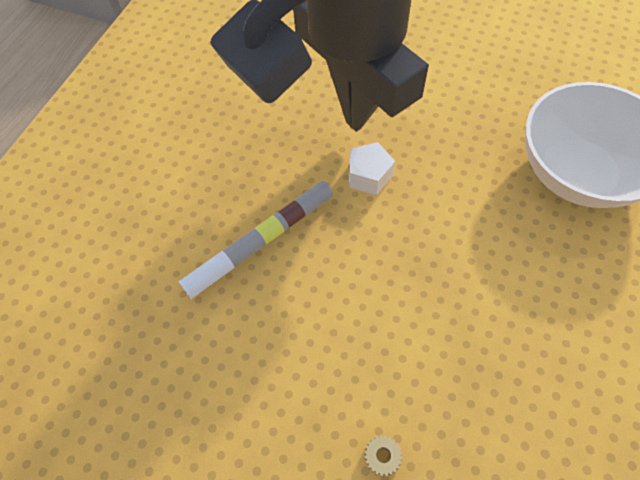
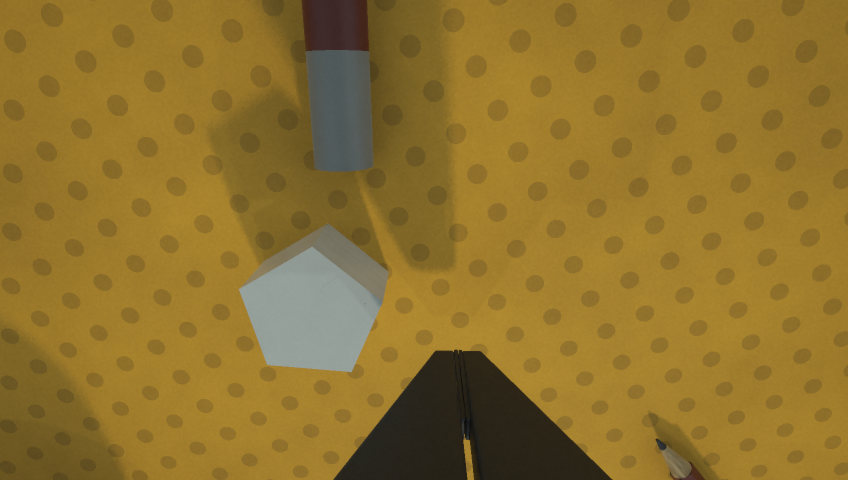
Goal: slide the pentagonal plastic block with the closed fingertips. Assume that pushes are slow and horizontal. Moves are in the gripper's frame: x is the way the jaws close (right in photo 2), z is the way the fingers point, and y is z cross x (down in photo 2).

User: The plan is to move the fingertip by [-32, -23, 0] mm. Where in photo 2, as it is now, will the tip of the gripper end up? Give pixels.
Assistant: [347, 286]

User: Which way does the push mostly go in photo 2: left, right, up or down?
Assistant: left

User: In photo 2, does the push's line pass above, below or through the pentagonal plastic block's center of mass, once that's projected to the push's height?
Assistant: Above it

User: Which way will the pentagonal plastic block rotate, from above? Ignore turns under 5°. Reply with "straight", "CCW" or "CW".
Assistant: CCW

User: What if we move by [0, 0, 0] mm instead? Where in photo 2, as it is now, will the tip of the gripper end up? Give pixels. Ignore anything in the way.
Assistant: [457, 357]

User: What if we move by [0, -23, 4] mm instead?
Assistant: [459, 281]

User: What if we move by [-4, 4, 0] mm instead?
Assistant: [444, 370]
